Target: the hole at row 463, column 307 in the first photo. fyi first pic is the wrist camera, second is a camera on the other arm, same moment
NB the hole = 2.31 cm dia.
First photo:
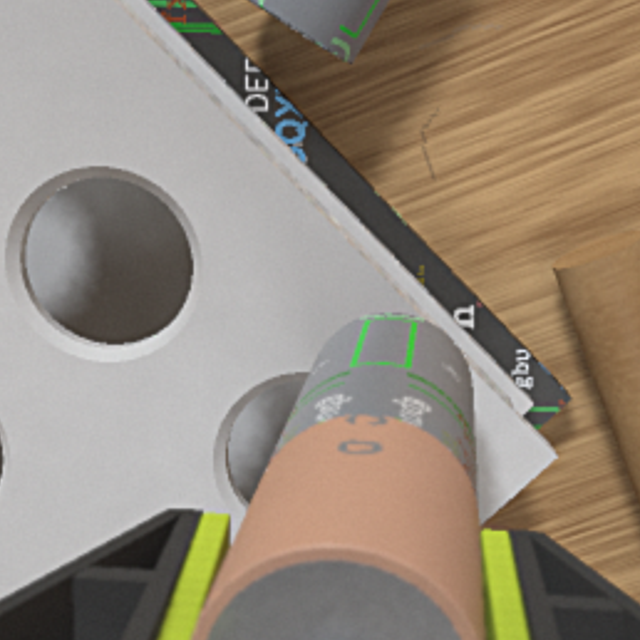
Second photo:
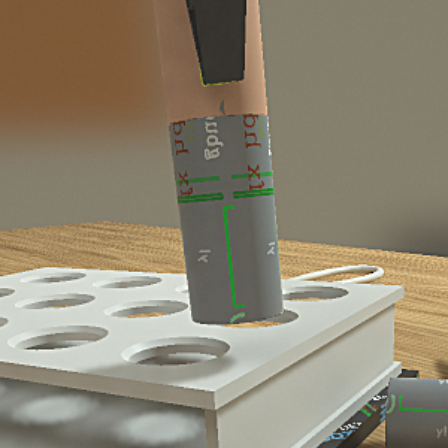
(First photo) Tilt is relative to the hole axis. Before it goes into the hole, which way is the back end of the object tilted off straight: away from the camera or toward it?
The back end is tilted 2° away from the camera.
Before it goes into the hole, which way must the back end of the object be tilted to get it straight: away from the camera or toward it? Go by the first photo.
The back end must be tilted 2° toward the camera.
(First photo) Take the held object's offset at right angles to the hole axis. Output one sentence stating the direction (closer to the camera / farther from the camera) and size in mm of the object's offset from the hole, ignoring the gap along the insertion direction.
The object is 14.2 mm closer to the camera.
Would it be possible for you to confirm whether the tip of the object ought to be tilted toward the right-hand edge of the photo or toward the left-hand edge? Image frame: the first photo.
It ought to be tilted toward the left-hand edge.
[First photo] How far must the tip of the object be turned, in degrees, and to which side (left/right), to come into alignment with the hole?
3 degrees, left
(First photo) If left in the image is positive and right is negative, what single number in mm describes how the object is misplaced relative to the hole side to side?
-9.9 mm
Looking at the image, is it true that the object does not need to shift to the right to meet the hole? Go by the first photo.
Yes
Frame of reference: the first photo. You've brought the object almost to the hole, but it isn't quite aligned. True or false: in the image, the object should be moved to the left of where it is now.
True
